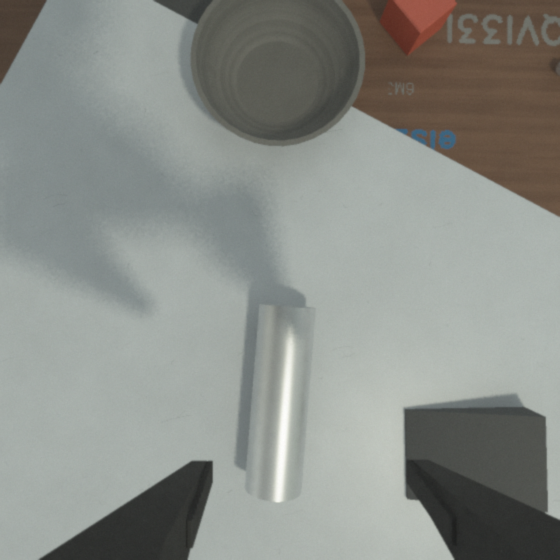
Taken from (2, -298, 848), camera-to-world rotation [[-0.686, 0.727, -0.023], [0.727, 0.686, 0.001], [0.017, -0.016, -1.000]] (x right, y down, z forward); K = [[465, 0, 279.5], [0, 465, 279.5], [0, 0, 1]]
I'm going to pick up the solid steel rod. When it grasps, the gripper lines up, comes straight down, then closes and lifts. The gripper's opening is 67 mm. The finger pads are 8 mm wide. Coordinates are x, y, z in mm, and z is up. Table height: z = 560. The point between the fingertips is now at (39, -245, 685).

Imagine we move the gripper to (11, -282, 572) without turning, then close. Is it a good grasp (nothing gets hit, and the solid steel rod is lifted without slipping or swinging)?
No

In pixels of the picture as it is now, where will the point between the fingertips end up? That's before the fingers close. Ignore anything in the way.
(280, 317)

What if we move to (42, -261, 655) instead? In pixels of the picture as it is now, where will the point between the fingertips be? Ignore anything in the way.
(270, 420)

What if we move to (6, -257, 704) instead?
(358, 388)

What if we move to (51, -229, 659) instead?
(311, 493)

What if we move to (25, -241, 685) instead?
(344, 446)
